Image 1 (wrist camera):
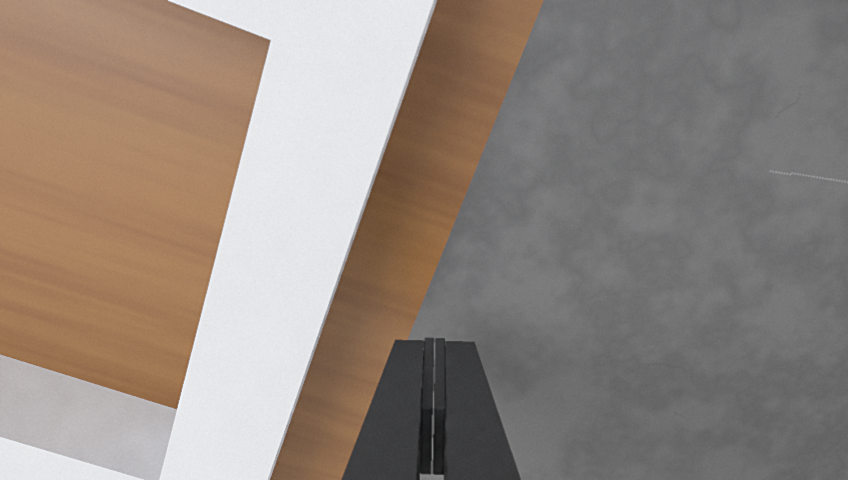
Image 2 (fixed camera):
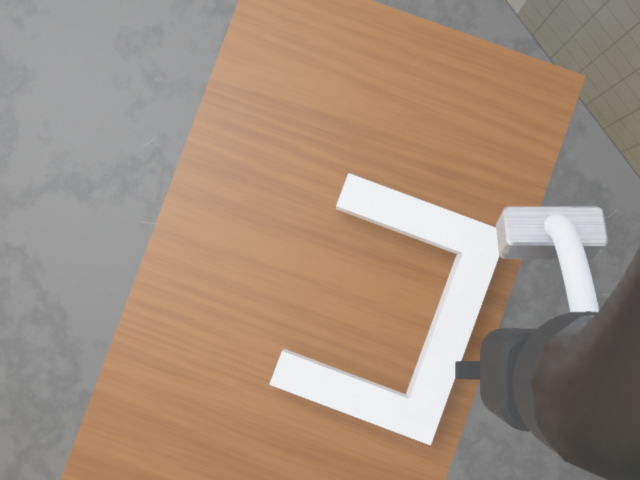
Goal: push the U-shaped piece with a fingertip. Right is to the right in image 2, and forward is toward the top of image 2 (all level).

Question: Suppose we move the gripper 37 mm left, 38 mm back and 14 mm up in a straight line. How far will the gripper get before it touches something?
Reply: All the way
